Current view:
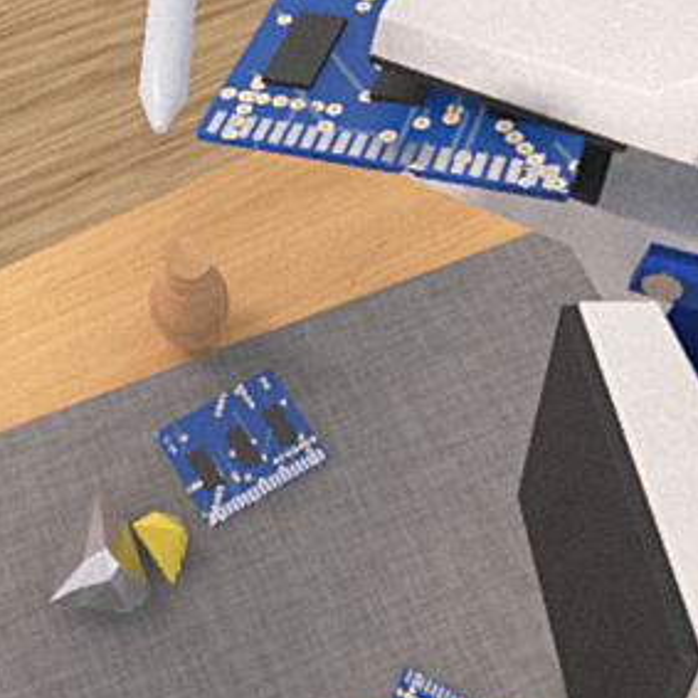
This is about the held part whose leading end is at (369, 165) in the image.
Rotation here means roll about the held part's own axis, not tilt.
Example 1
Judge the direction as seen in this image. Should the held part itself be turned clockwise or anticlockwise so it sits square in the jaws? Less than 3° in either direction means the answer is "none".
clockwise

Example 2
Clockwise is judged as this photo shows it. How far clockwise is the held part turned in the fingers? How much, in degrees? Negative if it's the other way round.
-15

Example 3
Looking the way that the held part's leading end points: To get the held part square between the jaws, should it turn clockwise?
no

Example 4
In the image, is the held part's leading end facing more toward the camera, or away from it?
toward
